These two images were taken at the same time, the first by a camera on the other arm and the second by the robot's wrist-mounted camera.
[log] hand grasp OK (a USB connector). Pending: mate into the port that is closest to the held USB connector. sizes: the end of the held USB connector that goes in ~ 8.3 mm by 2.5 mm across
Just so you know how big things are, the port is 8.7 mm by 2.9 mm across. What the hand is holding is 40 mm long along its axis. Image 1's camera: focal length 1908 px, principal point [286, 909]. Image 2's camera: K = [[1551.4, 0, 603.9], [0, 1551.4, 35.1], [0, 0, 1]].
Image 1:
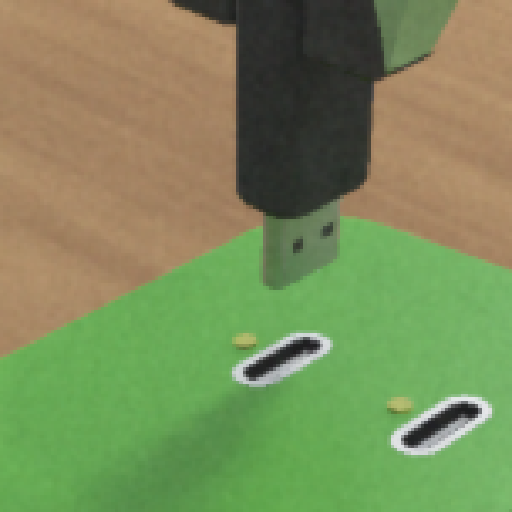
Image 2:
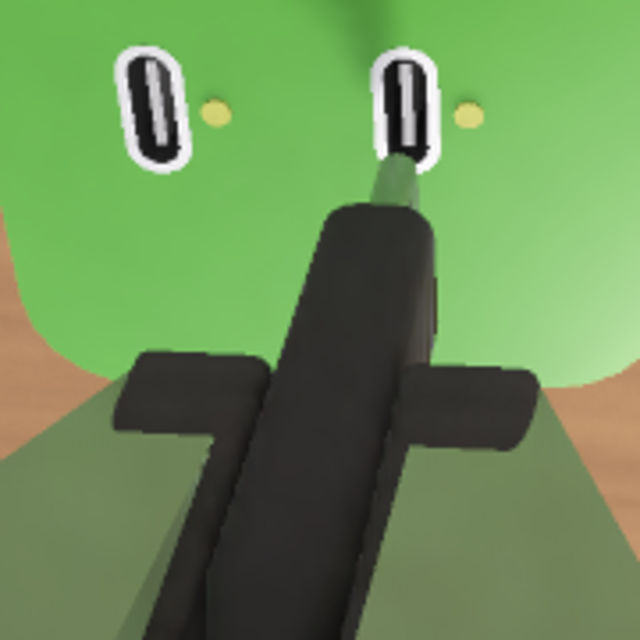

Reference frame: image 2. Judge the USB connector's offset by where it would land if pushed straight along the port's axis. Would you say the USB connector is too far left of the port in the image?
No

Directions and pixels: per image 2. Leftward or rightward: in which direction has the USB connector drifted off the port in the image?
Rightward

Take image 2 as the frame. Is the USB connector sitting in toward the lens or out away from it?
out

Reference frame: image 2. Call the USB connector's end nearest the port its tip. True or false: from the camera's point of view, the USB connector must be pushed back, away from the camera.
False

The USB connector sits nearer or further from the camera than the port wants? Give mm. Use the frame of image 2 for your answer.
Further, 3 mm.

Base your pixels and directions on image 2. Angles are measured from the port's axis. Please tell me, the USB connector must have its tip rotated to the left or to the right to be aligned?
To the left.
